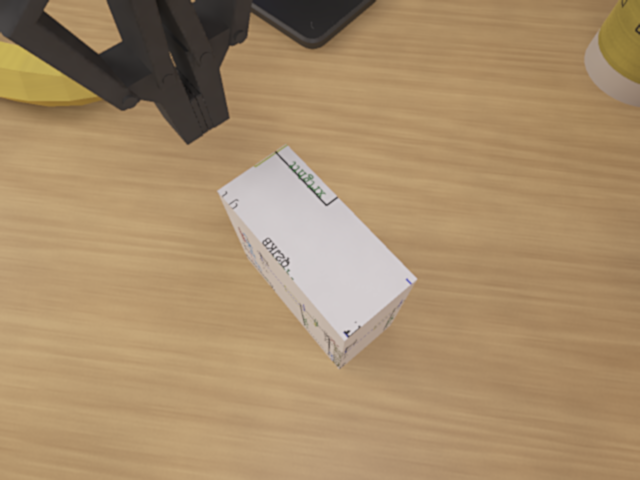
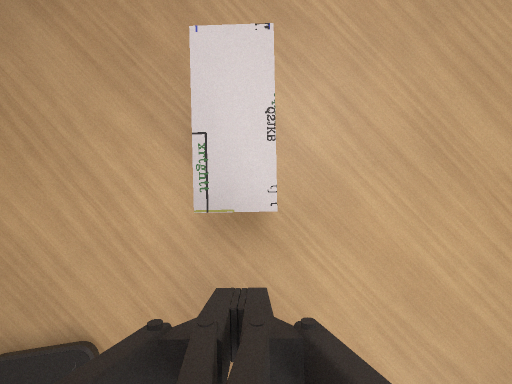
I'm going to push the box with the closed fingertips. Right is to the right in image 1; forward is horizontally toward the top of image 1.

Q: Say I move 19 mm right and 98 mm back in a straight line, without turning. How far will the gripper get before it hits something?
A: About 39 mm
